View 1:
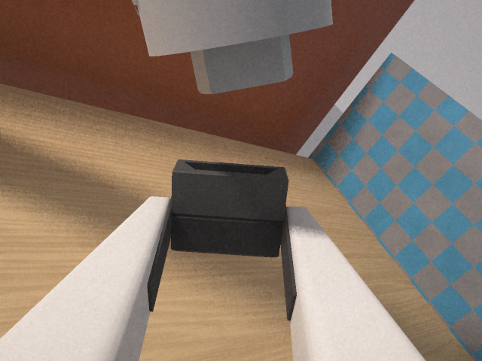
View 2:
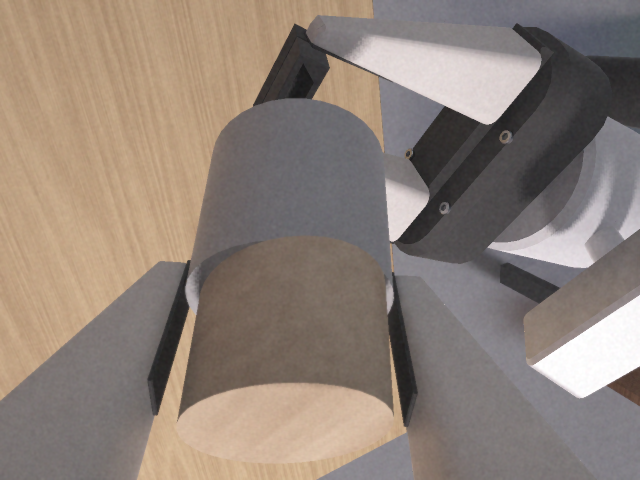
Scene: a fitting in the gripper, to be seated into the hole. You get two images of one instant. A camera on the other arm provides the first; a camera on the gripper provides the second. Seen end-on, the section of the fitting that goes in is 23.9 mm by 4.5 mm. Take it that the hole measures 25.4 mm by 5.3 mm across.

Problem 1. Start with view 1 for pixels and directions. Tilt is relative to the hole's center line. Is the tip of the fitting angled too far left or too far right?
Too far right
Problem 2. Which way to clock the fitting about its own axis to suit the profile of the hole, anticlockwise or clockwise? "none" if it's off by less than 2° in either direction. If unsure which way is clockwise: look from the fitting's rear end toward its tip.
Clockwise
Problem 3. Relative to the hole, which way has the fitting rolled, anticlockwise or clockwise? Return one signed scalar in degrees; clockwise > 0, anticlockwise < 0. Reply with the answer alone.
-5
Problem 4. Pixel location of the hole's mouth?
[231, 168]
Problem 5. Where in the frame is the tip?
[247, 86]
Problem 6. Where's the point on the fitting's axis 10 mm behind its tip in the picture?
[240, 43]
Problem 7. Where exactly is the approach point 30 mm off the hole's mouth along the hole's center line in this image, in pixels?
[240, 48]
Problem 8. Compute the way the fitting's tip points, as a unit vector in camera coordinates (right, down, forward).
[0.16, 0.92, 0.36]
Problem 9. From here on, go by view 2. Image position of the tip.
[299, 137]
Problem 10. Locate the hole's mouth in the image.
[290, 106]
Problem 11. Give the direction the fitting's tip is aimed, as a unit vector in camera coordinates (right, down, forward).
[0.02, -0.80, 0.59]
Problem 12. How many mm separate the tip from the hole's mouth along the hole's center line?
21.4 mm
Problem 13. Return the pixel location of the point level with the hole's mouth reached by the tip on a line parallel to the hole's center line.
[294, 99]
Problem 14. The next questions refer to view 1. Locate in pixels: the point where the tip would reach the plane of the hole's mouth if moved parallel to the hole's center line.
[240, 169]
